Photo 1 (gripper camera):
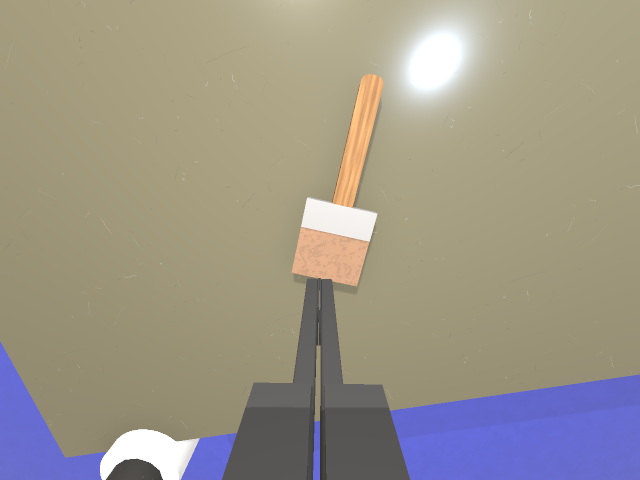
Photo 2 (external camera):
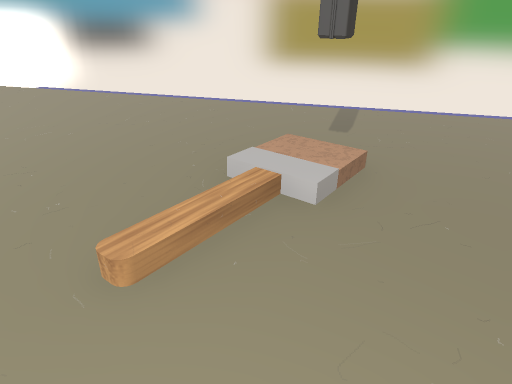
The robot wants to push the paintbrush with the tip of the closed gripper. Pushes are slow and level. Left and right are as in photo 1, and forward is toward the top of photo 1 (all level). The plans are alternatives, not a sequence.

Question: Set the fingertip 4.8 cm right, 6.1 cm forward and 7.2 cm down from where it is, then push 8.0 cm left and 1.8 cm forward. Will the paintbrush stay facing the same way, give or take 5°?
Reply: No.

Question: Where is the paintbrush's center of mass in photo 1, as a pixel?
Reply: (340, 211)

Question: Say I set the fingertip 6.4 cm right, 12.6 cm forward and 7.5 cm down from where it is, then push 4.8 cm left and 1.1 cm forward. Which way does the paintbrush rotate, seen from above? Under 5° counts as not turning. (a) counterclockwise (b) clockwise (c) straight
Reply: a

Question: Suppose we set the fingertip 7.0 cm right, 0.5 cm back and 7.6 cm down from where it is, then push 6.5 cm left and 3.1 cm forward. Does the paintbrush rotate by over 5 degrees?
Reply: Yes

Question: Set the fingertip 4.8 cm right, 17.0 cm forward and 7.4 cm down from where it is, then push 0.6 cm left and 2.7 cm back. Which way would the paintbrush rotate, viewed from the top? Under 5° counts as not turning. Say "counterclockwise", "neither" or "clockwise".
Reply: neither

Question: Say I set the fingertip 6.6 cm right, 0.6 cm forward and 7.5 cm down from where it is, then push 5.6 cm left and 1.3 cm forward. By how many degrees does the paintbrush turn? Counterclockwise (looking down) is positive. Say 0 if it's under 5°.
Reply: -22

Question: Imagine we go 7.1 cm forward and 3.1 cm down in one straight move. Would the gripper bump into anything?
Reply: No

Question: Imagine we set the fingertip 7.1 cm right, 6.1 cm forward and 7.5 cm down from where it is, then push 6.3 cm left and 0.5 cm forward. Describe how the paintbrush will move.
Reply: It slides, and turns counterclockwise by about 25° (seen from above).

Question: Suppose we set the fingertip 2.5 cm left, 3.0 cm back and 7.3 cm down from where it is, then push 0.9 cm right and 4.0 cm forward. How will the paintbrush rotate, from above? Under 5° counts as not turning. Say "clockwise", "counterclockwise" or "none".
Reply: clockwise

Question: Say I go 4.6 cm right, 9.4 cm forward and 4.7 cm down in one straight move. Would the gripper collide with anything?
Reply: No.
